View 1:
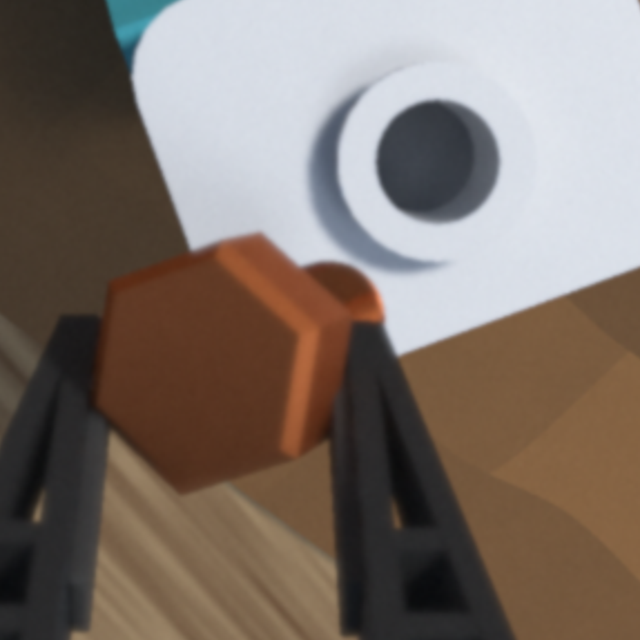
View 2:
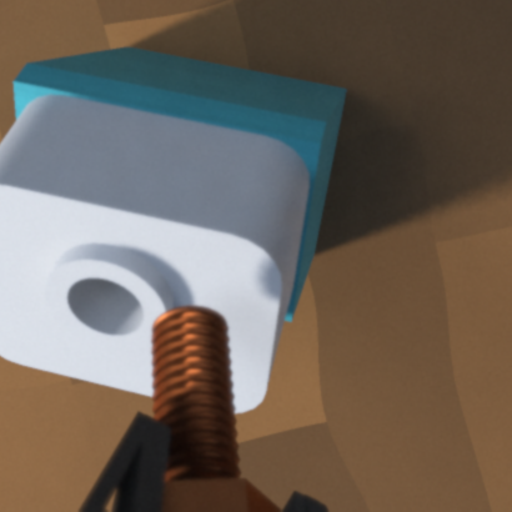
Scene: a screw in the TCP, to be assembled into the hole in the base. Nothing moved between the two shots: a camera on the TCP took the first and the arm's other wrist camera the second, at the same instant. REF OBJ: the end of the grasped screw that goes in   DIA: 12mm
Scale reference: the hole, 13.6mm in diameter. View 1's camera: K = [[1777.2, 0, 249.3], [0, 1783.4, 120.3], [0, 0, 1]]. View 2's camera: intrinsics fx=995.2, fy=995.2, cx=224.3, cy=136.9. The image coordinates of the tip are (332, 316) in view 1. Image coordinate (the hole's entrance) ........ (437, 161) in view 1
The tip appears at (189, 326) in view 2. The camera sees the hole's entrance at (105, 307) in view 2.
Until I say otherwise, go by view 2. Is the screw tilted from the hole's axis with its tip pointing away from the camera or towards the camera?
Towards

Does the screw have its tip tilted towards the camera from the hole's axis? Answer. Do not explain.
Yes
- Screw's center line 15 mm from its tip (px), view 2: (194, 415)
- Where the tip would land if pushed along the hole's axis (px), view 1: (327, 305)

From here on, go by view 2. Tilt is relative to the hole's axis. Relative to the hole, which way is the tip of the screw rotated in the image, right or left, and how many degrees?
Left, 19 degrees

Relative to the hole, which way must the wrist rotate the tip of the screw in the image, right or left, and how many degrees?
Right, 19 degrees
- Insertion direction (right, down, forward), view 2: [0.23, -0.59, 0.78]
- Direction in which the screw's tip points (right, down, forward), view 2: [-0.07, -0.71, 0.70]
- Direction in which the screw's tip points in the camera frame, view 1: [0.32, -0.01, 0.95]
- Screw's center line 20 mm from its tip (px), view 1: (272, 339)
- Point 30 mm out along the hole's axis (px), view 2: (37, 456)

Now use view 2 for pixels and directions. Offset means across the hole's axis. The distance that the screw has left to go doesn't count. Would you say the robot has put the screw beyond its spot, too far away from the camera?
No

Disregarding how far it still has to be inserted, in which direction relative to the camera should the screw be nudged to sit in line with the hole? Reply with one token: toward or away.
away
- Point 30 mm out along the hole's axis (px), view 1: (476, 174)
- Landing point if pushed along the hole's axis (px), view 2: (204, 285)

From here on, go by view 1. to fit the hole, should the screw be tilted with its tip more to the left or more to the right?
left
